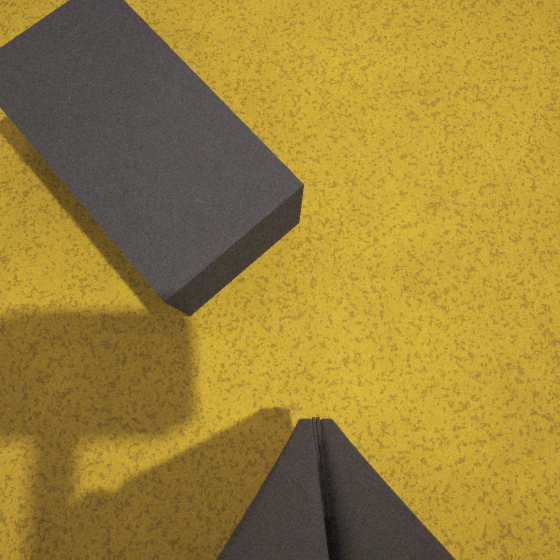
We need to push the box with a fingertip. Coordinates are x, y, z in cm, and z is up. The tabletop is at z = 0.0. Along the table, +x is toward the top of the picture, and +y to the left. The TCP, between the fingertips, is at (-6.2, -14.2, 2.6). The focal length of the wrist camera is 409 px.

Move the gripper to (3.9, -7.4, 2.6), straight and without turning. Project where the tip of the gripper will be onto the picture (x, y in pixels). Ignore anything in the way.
(109, 124)

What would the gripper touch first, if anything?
The box
